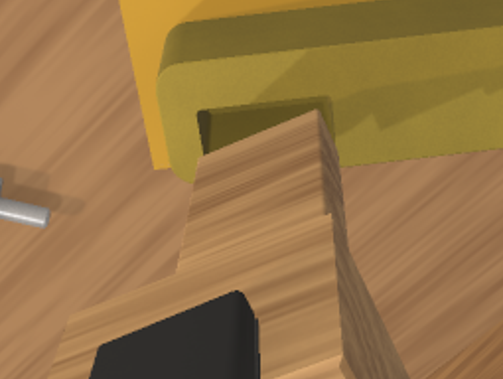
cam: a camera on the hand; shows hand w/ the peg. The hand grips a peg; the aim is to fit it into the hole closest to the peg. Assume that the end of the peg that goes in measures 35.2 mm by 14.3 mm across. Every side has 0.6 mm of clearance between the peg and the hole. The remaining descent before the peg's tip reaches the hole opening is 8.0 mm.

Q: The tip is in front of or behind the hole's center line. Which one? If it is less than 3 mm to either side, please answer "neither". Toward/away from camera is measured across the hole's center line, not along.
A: behind
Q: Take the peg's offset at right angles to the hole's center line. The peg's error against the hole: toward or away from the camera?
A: Away
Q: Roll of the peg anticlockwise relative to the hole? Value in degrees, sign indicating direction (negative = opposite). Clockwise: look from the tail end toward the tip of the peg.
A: 18
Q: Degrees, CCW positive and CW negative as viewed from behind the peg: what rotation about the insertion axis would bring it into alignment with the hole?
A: -18°
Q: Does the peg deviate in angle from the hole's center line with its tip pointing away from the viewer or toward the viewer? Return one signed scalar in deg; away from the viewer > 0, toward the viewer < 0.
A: 0
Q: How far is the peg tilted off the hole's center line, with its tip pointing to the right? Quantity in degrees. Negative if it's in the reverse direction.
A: 3
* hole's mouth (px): (267, 129)
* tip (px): (268, 156)
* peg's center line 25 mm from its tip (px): (266, 199)
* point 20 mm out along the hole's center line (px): (269, 160)
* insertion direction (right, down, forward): [-0.08, -0.53, 0.84]
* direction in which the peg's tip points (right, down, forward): [-0.03, -0.53, 0.85]
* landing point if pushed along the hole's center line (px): (267, 144)
